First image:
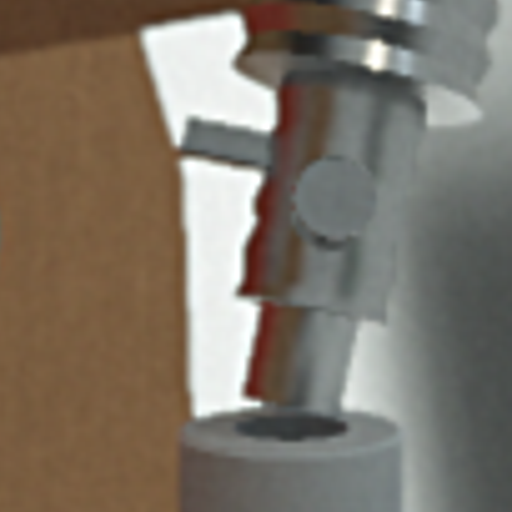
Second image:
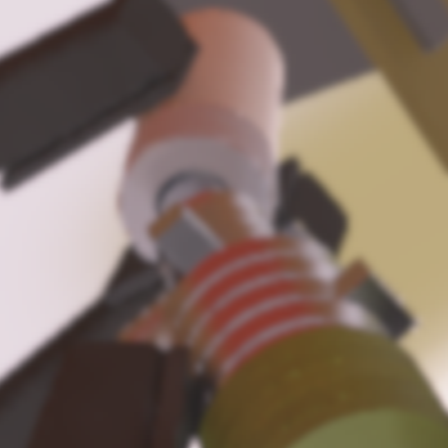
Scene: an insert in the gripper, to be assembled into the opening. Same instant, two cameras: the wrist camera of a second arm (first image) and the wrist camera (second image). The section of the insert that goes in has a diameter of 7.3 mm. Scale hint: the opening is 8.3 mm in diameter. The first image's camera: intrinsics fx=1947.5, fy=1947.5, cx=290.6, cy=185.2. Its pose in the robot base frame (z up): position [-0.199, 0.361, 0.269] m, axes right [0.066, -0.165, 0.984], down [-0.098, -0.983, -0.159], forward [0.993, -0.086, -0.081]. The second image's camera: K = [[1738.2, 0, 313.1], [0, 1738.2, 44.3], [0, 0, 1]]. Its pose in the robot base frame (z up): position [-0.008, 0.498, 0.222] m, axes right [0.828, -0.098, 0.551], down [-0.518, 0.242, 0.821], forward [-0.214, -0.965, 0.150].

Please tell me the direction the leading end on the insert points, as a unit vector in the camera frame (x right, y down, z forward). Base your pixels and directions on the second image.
[-0.31, -0.37, 0.88]
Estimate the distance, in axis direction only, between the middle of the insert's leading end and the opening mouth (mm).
1.2 mm
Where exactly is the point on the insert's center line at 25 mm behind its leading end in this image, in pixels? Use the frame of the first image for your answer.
(358, 69)
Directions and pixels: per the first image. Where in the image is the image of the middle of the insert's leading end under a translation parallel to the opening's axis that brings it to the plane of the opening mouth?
(289, 427)
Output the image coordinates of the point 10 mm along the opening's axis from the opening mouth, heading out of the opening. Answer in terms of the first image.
(291, 287)
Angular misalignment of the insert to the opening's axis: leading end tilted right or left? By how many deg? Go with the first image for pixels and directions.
Left, 11.7°
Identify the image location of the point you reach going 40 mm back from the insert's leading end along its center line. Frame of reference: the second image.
(317, 433)
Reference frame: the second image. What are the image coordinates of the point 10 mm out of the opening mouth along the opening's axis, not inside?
(188, 253)
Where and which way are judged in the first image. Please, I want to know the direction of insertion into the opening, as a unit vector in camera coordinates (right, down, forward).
[0.00, 1.00, 0.10]
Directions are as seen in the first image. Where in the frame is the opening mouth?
(291, 427)
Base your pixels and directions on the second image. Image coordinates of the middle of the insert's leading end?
(194, 209)
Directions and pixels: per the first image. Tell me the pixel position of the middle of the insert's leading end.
(289, 409)
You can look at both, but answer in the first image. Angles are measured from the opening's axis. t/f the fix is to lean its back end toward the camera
true
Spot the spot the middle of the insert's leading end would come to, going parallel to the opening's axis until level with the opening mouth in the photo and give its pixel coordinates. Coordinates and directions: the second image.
(195, 204)
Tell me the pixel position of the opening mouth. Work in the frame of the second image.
(195, 205)
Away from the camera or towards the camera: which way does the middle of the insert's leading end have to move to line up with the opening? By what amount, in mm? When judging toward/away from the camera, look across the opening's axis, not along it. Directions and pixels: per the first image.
Towards, 0.1 mm
